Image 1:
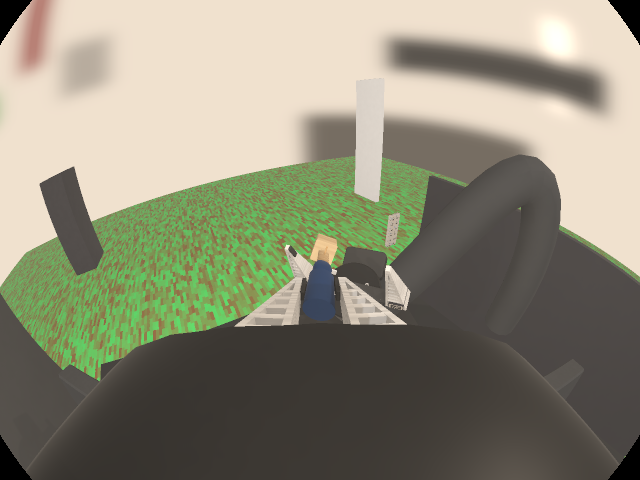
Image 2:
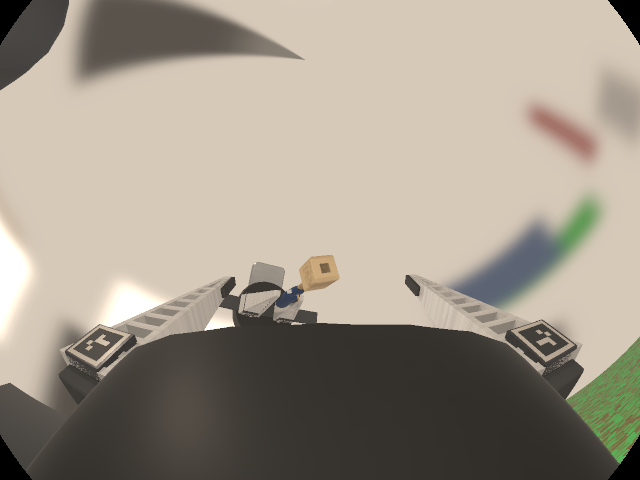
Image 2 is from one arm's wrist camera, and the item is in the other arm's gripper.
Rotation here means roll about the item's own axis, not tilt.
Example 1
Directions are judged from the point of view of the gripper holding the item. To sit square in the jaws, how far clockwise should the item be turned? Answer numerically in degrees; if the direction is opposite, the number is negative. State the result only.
-20

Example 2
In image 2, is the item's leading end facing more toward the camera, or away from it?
toward
